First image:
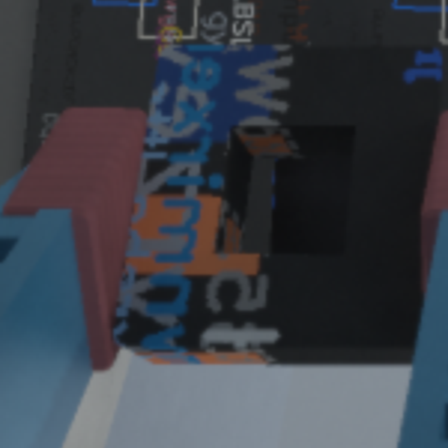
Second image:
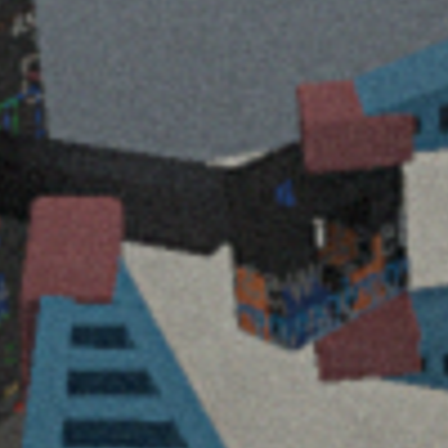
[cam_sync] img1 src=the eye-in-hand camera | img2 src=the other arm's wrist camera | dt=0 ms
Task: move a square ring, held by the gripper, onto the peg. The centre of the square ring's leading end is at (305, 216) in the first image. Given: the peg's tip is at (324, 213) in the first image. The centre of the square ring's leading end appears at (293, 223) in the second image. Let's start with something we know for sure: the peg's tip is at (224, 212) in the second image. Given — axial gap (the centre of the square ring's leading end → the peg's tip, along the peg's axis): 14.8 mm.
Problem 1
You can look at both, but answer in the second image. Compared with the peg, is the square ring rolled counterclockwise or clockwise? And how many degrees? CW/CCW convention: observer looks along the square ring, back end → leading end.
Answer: 1° counterclockwise
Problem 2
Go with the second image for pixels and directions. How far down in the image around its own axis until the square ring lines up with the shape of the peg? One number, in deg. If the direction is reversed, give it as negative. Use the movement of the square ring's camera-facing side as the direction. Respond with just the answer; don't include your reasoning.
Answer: -1
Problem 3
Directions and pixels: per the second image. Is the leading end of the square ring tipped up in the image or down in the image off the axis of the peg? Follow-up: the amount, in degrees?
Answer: 7° up
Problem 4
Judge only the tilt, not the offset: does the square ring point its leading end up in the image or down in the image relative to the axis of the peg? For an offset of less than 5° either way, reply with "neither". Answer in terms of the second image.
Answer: Up
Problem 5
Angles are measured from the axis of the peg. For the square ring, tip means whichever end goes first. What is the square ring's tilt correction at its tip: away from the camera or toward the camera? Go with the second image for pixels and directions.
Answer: The tip needs 17° toward the camera.
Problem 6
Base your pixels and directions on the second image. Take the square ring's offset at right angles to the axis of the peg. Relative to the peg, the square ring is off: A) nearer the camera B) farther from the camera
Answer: A
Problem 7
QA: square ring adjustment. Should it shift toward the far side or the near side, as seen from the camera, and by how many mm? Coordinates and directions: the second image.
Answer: Far side, 1.2 mm
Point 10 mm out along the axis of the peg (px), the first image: (308, 222)
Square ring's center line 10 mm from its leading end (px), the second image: (334, 237)
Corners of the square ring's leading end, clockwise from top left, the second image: (220, 171), (348, 115), (358, 269), (236, 333)
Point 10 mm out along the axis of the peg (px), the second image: (273, 220)
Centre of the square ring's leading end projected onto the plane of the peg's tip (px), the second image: (221, 212)
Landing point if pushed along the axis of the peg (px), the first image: (329, 204)
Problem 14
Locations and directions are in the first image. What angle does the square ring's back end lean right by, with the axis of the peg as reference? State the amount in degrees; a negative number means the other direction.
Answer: 1
